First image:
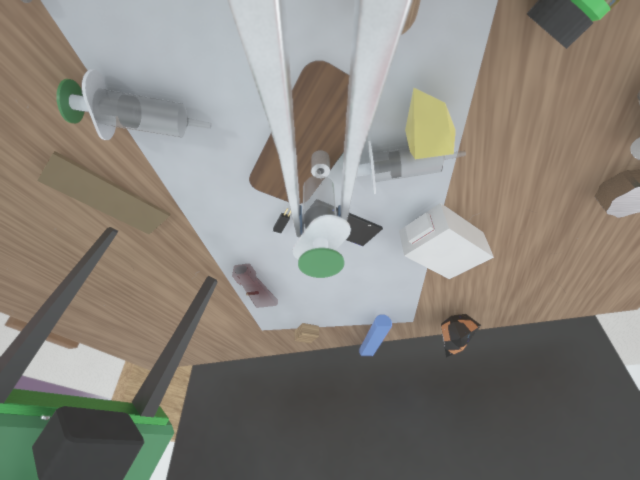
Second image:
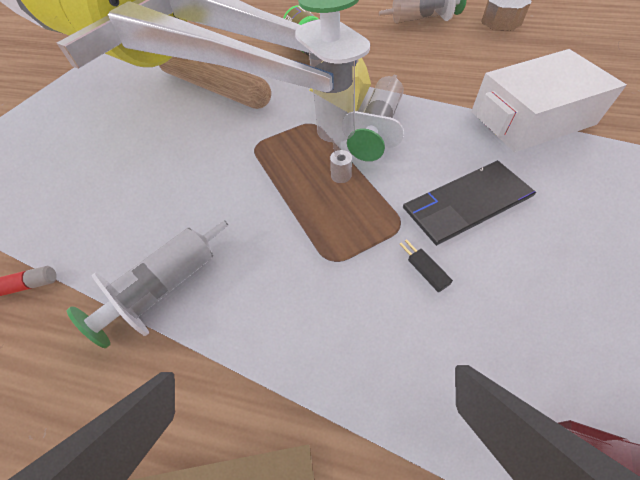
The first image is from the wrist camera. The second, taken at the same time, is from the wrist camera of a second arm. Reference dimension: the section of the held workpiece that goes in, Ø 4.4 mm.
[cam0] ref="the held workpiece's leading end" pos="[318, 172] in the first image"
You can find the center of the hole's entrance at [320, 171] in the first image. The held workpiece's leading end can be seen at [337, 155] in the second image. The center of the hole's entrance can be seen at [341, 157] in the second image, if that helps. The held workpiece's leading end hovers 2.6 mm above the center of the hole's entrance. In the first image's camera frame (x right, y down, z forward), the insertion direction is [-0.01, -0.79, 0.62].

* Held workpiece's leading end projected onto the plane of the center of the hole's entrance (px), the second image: [337, 158]
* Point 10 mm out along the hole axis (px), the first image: [320, 181]
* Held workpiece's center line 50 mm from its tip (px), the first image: [319, 226]
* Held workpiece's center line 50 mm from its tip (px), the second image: [332, 66]
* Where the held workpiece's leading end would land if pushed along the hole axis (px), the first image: [318, 169]
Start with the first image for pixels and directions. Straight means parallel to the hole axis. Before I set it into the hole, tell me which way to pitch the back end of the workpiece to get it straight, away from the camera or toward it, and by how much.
Away from the camera by 3°
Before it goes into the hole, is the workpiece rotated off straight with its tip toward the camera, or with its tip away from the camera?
It's rotated with its tip away from the camera.
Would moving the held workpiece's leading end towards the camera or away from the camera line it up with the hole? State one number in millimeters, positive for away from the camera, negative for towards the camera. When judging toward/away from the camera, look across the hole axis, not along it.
1.5
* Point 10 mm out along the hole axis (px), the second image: [341, 143]
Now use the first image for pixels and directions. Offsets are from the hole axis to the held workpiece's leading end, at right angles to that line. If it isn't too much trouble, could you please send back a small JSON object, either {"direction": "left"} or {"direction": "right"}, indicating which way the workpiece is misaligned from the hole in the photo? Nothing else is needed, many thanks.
{"direction": "left"}
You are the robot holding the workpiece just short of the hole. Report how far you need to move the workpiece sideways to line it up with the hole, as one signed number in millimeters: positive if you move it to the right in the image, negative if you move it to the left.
+1.6 mm
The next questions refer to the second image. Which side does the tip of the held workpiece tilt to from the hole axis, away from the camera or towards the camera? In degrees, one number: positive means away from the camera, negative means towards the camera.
-2
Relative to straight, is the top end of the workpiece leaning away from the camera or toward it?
It leans 2 degrees away from the camera.
